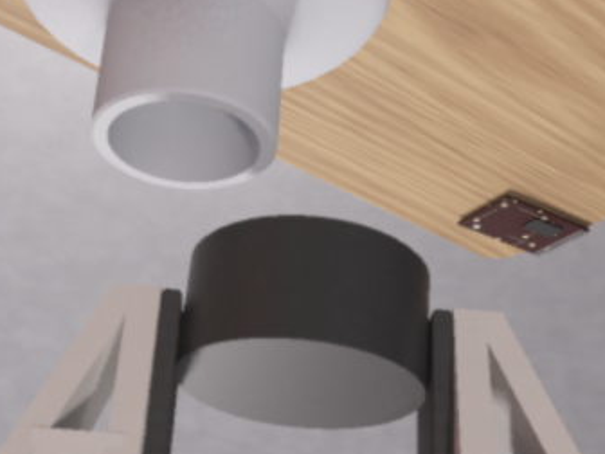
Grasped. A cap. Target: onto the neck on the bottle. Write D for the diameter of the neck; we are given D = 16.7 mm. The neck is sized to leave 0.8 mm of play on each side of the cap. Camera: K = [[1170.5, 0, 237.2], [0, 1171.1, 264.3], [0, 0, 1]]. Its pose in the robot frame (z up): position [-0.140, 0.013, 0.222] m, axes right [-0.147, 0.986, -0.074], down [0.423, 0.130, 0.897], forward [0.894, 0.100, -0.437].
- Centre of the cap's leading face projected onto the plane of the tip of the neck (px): (313, 197)

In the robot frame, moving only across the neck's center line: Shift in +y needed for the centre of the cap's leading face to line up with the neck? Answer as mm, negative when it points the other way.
-13

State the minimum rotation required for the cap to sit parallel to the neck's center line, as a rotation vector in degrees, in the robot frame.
[-2, 0, 0]

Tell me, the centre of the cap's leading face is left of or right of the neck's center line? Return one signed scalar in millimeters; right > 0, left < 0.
12

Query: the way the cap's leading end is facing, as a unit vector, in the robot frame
[0.00, 0.04, -1.00]
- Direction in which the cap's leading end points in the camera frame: [0.11, -0.89, 0.44]
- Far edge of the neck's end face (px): (184, 190)
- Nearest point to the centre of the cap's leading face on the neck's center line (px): (175, 220)
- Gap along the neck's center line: 8 mm

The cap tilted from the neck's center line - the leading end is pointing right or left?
Right

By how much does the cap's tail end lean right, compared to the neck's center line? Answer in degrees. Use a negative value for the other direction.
-2.1

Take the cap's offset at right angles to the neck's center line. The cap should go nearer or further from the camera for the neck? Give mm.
Nearer, 8 mm.
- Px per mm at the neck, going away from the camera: 6.0
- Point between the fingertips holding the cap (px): (303, 317)
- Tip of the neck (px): (183, 144)
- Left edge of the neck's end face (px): (90, 136)
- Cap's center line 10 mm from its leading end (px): (300, 372)
